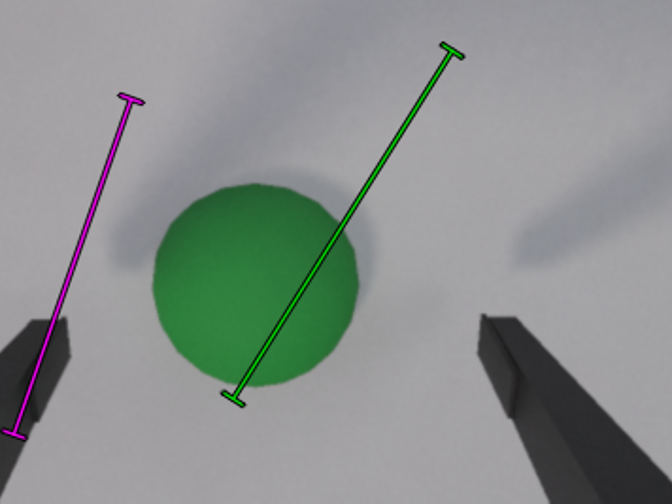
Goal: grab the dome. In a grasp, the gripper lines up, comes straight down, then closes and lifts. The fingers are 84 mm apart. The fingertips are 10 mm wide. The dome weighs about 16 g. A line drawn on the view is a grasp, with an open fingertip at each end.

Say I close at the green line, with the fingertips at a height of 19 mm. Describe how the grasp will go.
It slips out of the fingers as they lift.
